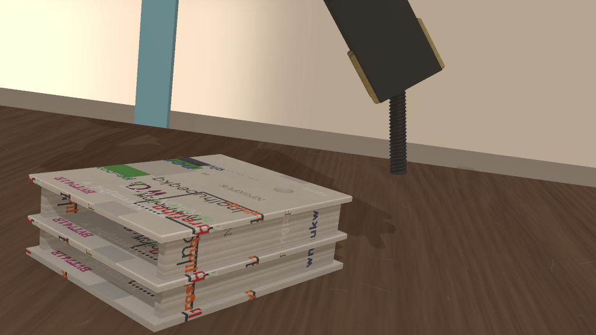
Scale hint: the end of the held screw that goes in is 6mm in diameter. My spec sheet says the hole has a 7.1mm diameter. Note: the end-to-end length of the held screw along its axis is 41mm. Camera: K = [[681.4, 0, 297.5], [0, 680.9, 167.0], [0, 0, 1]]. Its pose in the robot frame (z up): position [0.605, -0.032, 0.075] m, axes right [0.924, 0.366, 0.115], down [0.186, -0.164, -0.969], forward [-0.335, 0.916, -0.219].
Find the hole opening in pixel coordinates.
(283, 190)
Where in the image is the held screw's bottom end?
(398, 172)
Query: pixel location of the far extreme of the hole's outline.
(284, 187)
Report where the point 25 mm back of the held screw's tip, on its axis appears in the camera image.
(397, 99)
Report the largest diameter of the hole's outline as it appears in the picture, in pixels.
21 px
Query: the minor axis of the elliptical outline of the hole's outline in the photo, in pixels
5 px
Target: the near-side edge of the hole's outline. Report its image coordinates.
(282, 192)
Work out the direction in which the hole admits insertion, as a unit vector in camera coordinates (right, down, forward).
[-0.12, 0.97, 0.22]
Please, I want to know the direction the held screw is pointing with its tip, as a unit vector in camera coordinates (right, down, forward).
[0.04, 0.98, 0.22]
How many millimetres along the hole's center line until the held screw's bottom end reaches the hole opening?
11 mm
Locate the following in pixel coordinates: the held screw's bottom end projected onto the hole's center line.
(287, 158)
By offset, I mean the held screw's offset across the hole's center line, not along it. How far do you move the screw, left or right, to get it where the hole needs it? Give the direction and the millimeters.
38 mm left
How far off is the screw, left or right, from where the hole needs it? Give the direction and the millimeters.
38 mm right
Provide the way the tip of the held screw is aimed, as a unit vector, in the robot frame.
[0.15, 0.05, -0.99]
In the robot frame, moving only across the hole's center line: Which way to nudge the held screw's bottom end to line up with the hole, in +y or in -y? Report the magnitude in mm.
-y, 11 mm
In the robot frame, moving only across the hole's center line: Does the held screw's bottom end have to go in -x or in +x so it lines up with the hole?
-x
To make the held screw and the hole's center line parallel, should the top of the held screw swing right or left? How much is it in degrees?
right, 9°
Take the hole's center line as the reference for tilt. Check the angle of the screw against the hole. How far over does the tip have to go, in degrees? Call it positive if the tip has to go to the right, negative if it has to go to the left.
-9°
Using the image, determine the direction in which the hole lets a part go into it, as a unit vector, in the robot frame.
[0.00, 0.00, -1.00]
